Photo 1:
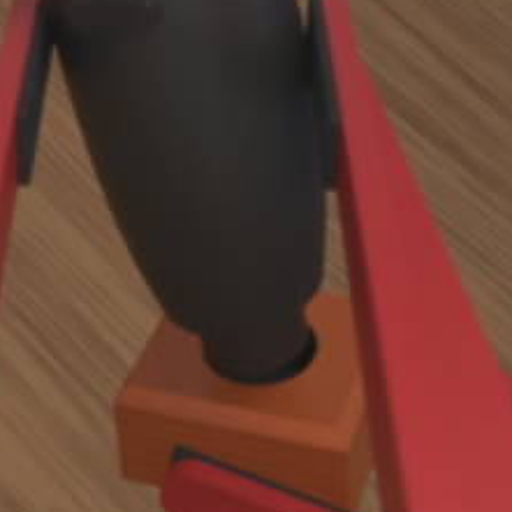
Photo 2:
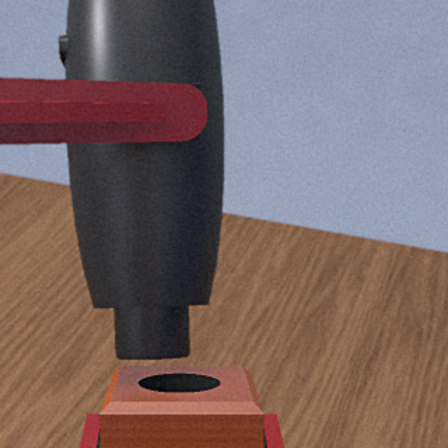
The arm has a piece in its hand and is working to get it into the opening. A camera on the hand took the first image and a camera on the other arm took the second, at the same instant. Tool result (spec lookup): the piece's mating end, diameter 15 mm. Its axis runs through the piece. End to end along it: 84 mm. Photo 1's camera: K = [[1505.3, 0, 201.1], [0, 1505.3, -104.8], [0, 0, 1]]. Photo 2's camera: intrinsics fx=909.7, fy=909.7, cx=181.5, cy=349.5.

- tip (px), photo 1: (256,340)
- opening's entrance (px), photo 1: (259,345)
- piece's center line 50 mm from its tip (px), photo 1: (177,25)
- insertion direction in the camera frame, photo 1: [0.06, 0.91, 0.40]
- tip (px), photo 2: (153,357)
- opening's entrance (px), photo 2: (179,382)
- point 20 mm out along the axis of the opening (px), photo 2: (179,284)
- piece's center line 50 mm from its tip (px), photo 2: (144,103)
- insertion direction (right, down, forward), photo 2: [0.00, 0.98, 0.20]
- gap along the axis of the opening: 6 mm
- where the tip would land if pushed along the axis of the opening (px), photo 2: (153,384)
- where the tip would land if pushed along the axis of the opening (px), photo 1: (258,371)

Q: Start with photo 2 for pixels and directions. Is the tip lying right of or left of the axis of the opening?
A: left

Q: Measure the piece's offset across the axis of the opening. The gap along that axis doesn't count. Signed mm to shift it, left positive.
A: -5 mm

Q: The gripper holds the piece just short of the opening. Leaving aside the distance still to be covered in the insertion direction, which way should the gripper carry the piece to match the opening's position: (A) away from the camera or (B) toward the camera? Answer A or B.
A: A

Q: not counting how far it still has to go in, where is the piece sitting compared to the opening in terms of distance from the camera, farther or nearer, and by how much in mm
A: nearer, 1 mm

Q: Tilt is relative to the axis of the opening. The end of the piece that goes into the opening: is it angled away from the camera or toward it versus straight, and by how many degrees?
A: Toward the camera, 8.6°

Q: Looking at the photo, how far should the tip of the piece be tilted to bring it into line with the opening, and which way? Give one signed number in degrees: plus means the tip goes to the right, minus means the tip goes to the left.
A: -1.6°

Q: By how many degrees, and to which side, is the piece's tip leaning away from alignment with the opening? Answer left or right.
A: 1.6 degrees, right
